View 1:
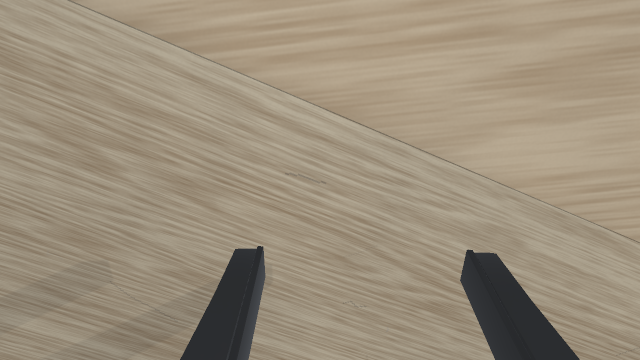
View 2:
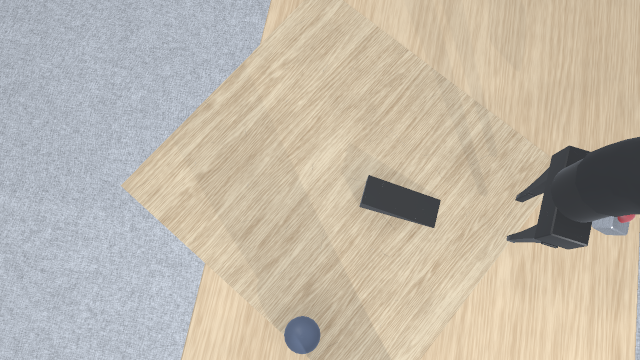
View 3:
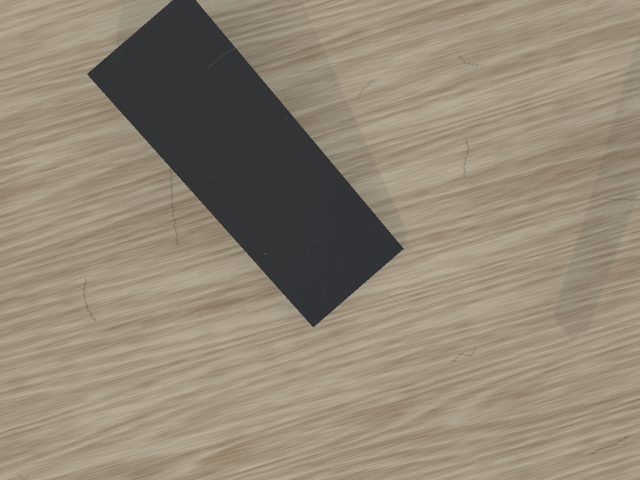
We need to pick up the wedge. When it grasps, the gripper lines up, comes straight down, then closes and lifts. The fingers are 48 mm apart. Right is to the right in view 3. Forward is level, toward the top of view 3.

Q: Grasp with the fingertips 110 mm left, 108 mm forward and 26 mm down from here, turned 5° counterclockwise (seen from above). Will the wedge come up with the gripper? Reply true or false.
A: true
